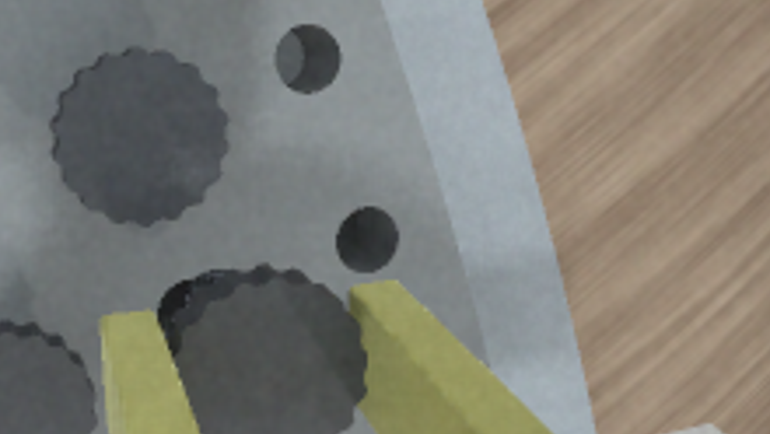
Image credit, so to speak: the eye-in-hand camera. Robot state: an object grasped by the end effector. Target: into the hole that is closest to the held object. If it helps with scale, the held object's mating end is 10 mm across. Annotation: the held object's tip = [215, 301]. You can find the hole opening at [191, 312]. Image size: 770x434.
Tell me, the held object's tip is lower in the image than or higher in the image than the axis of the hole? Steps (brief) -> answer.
Tip at [215, 301], hole at [191, 312]
Gap along the axis ≈ 9.2 mm
Pushed straight in, it lands at [202, 287]
Its miss has a component of 25.3 px toward the top of the picture
Scale that way ≈ 6.43 px/mm
Offset = 25.3 / 6.43 = 3.9 mm
Answer: higher
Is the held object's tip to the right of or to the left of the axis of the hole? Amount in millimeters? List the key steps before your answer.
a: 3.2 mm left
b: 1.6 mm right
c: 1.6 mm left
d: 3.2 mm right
Tip at [215, 301], hole at [191, 312]
Gap along the axis ≈ 9.2 mm
Pushed straight in, it lands at [202, 287]
Its miss has a component of 10.1 px right
Scale that way ≈ 6.47 px/mm
Offset = 10.1 / 6.47 = 1.6 mm
Answer: b
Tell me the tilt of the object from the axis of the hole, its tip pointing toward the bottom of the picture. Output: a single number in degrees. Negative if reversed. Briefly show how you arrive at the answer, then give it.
Tip at [215, 301]
30 mm back along its center line: [262, 367]
If it were straight, that would be at [271, 359]
The difference has a component of 8.4 px toward the bottom of the picture
At about 8.15 px/mm, that's 8.4 / 8.15 = 1.0 mm
Its rear end leans asin(1.0 / 30) = 2° that way, so its tip points toward the top of the picture
Answer: -2
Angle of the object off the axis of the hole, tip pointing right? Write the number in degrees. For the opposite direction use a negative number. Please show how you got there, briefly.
Tip at [215, 301]
30 mm back along its center line: [262, 367]
If it were straight, that would be at [271, 359]
The difference has a component of 8.9 px left
At about 8.19 px/mm, that's 8.9 / 8.19 = 1.1 mm
Its rear end leans asin(1.1 / 30) = 2° that way, so its tip points right
Answer: 2
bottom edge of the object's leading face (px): [214, 333]
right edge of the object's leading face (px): [248, 300]
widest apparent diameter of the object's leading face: 67 px
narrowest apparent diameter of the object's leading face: 62 px
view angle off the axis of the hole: 18 deg
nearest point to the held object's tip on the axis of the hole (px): [204, 328]
